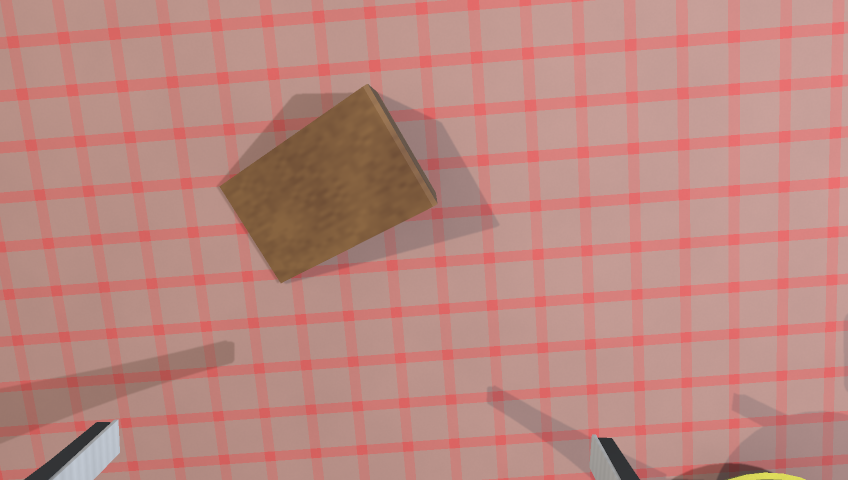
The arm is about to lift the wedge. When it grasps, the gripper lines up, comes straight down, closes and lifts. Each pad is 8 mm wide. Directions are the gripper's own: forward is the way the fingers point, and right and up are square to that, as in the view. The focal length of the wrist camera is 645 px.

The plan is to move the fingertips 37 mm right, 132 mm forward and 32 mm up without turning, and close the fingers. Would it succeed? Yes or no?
No
